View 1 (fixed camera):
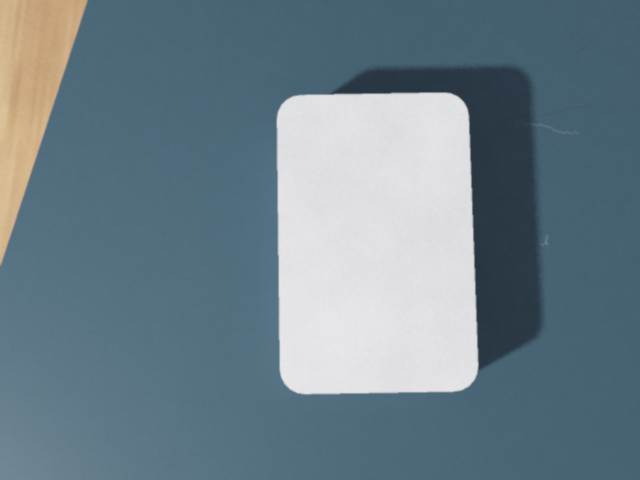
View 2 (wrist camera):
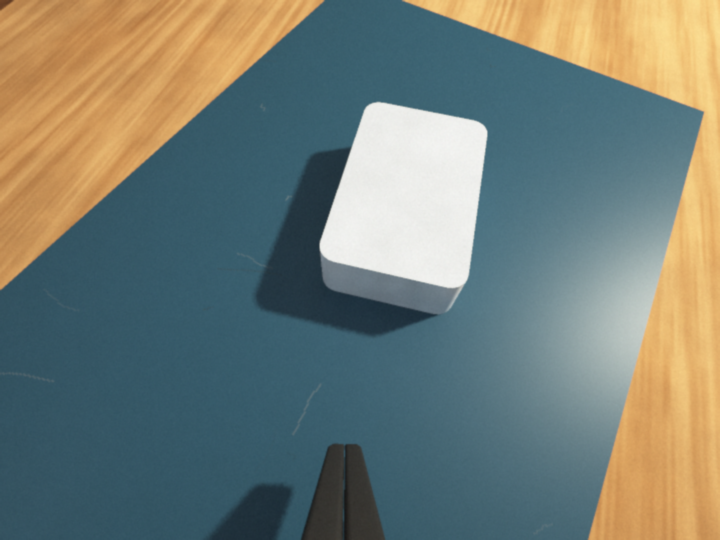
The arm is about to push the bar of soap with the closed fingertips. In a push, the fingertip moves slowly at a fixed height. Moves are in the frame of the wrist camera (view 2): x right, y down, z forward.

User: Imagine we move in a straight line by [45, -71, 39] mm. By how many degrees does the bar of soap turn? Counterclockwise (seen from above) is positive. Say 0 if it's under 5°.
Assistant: 17

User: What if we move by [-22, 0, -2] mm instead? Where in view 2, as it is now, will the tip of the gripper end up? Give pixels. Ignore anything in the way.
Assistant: [276, 450]

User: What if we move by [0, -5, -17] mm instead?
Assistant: [342, 454]
